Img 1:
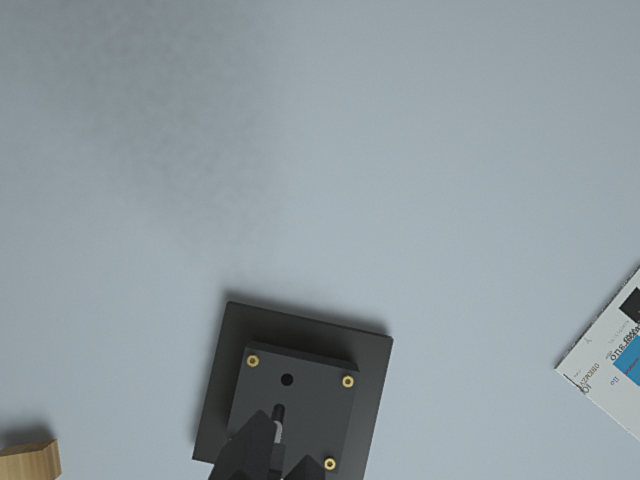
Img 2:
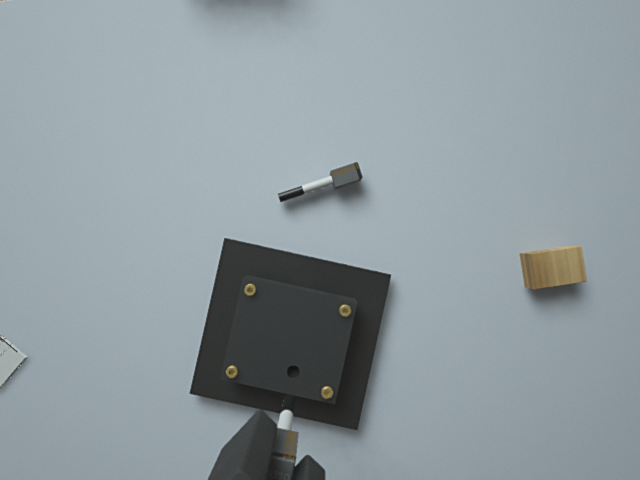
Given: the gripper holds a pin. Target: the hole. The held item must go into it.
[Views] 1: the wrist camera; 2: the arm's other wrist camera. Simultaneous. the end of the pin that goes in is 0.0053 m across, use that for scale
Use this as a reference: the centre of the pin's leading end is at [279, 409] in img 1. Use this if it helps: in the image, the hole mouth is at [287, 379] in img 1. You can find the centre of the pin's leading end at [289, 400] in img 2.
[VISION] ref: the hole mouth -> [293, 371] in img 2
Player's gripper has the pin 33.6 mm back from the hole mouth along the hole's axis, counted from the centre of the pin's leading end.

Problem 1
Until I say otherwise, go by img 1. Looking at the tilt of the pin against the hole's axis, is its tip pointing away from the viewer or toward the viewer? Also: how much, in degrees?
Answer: 0°
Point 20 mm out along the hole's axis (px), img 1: [283, 396]
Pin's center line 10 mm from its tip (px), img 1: [276, 421]
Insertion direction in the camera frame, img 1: [-0.01, 0.01, 1.00]
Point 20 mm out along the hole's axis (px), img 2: [290, 387]
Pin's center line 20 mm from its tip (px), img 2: [285, 423]
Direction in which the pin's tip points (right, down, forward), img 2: [-0.01, 0.01, 1.00]
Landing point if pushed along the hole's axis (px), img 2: [294, 371]
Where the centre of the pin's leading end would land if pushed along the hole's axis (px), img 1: [285, 379]
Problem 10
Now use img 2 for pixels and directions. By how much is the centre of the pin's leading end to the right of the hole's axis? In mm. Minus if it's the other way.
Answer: 1
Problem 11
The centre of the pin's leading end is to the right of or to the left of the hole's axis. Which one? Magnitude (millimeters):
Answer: 1 mm right
